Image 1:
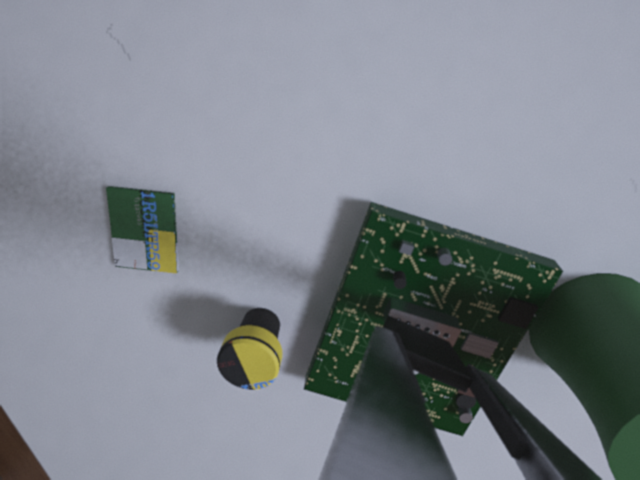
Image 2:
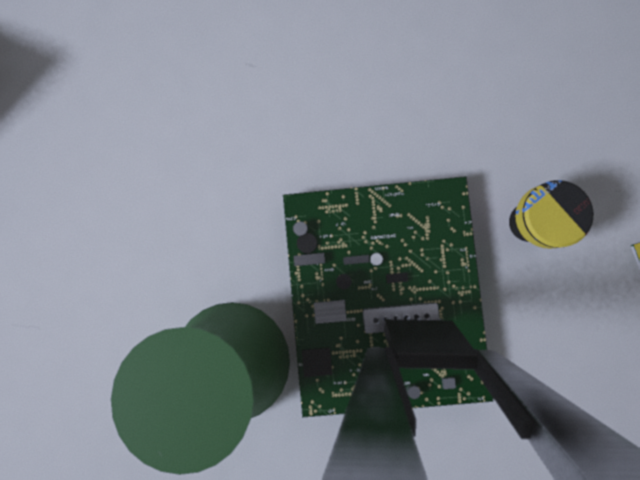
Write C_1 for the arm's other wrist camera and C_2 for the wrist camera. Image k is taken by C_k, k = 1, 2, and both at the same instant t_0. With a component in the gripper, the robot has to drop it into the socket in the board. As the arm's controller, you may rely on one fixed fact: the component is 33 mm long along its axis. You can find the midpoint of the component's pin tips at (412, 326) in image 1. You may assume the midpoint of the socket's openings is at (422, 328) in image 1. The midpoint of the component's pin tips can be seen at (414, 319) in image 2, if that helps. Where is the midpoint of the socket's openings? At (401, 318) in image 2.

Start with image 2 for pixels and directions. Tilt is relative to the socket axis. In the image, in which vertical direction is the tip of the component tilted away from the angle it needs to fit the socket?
Up
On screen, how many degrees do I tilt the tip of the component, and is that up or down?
14.9°, down
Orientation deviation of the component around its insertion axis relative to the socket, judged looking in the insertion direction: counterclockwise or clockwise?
clockwise
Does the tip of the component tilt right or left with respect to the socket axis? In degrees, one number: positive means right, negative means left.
-1.7
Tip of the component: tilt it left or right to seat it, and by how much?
Right by 1.7°
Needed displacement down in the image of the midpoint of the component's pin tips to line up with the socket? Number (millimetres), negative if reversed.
0
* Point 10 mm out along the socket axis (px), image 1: (425, 346)
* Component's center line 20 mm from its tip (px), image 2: (426, 342)
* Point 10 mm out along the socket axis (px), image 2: (405, 321)
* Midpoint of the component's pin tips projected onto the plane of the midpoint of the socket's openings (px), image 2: (413, 318)
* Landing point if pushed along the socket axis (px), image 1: (411, 323)
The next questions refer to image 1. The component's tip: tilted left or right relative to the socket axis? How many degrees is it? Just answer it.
7.1° left
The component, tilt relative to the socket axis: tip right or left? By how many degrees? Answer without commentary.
7.1° left
